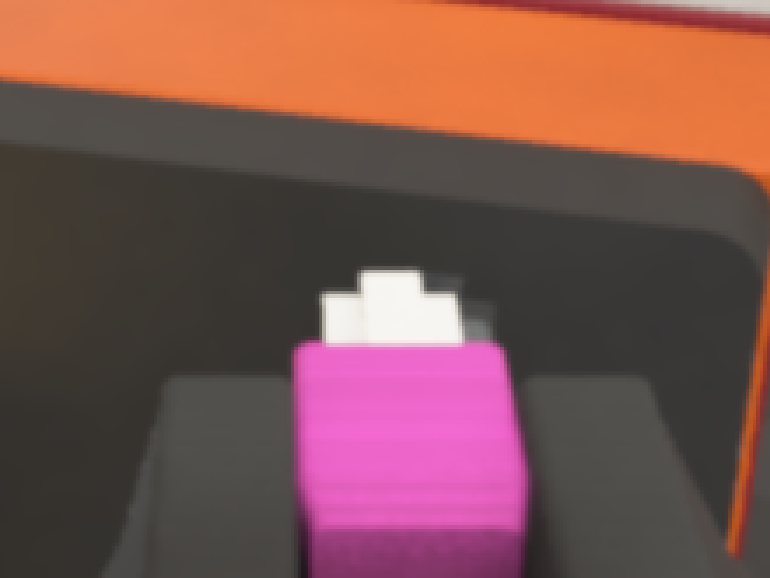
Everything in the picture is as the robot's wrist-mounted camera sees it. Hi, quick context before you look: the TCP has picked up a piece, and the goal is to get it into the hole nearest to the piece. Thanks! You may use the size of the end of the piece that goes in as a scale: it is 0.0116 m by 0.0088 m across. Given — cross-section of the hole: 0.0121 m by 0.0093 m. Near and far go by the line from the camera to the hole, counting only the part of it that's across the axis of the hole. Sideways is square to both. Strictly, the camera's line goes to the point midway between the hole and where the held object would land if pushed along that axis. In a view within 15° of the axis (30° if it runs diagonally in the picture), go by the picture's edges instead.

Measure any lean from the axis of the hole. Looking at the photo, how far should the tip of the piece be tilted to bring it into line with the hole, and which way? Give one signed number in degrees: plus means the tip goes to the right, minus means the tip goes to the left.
15°
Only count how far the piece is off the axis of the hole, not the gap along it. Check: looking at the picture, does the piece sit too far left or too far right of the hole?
Too far left
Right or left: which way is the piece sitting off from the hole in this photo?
left
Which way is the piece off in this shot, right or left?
It's off to the left.
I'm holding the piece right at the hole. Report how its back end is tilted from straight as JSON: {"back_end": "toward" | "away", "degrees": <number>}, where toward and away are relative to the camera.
{"back_end": "toward", "degrees": 6}
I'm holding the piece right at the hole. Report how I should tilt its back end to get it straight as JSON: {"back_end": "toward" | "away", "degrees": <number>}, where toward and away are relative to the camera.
{"back_end": "away", "degrees": 6}
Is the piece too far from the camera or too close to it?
Too close to the camera, by 5.9 mm.
